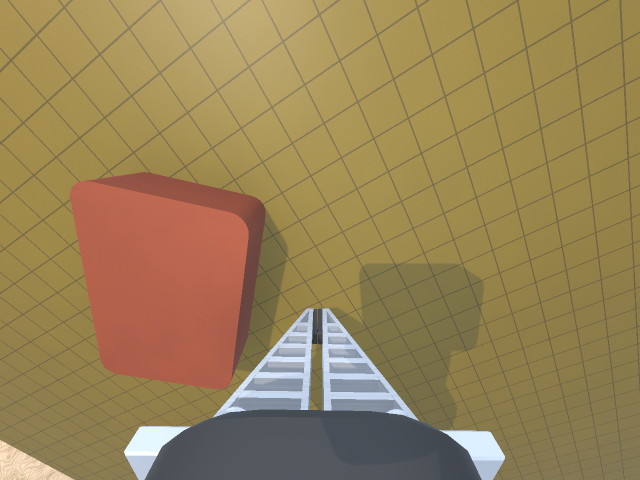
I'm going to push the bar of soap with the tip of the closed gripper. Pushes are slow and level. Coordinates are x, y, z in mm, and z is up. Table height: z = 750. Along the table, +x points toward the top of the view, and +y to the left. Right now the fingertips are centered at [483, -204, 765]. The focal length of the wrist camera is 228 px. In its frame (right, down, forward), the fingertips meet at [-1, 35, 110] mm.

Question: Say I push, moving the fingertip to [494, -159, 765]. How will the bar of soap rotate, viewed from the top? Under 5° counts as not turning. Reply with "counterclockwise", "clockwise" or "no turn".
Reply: no turn
